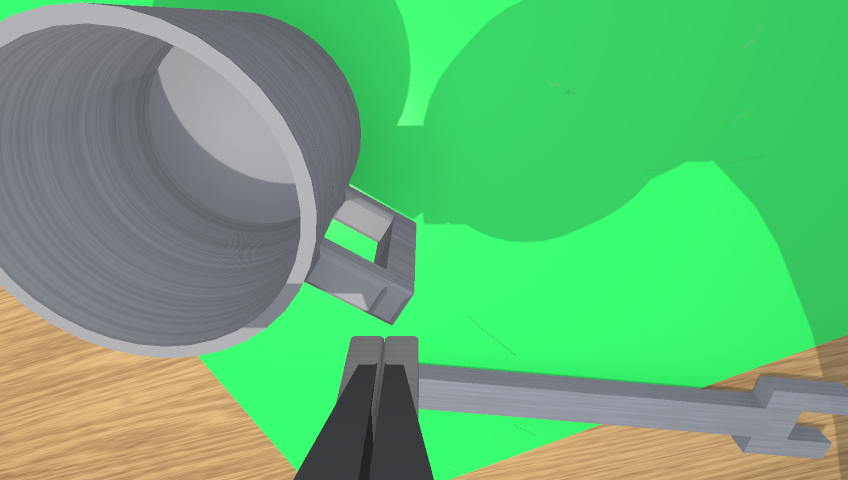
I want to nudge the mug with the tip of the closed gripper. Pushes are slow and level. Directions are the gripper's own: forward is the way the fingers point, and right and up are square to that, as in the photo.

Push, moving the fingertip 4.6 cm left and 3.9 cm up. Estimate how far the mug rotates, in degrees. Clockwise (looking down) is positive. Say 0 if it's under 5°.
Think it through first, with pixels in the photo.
The push goes from (385, 361) to (177, 222).
In the photo, it goes mostly left.
The center of mass is at (235, 162). Projected to the push's height, it's at (167, 213).
The push's line passes through the center of mass.
Pushing left, through the center of mass, slides it with almost no turn.
Answer: 0

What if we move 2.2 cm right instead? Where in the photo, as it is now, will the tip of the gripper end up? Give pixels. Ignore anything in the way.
(468, 361)

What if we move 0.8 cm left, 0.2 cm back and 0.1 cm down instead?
(352, 369)

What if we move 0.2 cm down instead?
(385, 365)

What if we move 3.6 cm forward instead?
(393, 291)

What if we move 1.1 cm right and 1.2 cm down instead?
(427, 396)

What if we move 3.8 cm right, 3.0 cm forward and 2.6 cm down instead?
(506, 367)

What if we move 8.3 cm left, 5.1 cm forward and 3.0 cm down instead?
(182, 341)
